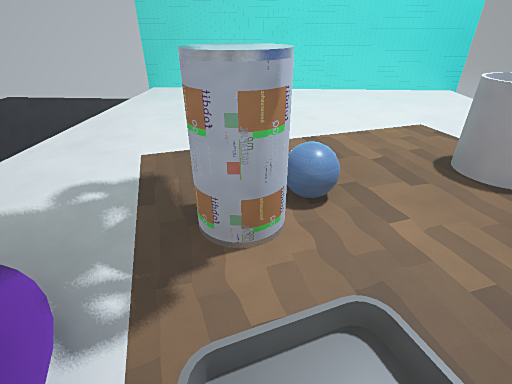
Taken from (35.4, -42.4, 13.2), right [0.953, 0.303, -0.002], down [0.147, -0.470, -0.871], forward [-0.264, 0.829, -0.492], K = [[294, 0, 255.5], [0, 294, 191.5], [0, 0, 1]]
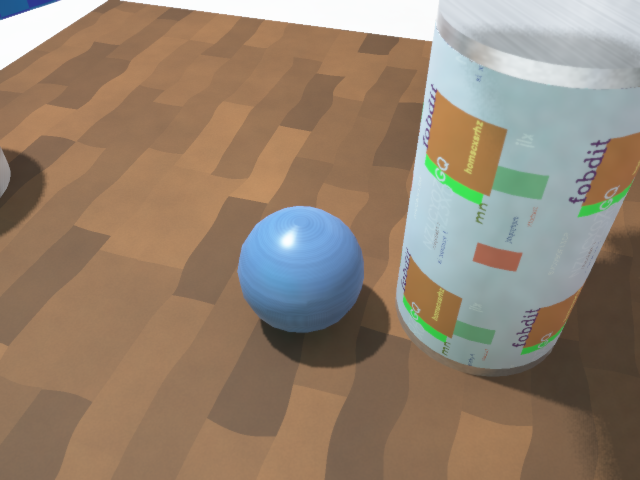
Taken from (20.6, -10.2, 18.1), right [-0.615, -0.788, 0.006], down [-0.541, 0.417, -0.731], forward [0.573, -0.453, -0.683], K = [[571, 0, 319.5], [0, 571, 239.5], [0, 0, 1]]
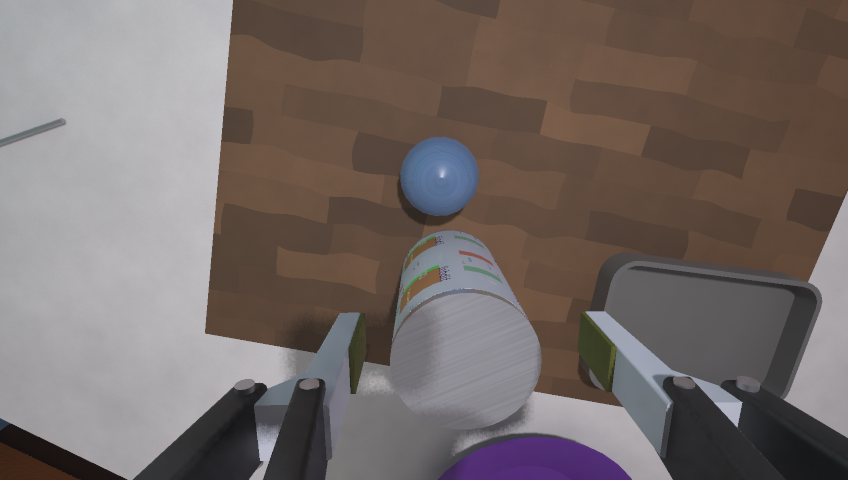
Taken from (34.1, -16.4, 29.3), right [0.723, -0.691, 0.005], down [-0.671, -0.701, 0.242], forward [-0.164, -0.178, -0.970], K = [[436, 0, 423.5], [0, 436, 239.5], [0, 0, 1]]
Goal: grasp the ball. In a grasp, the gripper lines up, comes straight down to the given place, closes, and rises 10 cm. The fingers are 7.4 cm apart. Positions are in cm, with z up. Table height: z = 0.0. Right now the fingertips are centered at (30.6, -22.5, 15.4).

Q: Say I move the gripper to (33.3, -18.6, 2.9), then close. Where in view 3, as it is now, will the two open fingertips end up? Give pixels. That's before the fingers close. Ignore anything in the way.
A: (376, 167) and (500, 166)

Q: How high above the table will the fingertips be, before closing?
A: 2.9 cm

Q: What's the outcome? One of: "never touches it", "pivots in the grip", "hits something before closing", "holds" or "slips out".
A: holds

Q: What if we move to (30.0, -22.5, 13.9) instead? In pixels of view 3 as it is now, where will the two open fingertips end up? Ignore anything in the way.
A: (358, 326) and (551, 325)

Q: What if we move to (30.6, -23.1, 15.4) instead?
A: (378, 344) and (590, 343)

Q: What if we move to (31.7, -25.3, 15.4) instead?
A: (443, 367) and (651, 366)

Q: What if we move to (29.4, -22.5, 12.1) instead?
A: (354, 316) and (528, 315)

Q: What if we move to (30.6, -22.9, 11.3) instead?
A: (385, 298) and (553, 297)

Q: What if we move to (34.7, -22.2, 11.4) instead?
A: (440, 225) and (616, 224)

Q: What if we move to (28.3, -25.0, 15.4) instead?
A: (369, 419) and (571, 418)
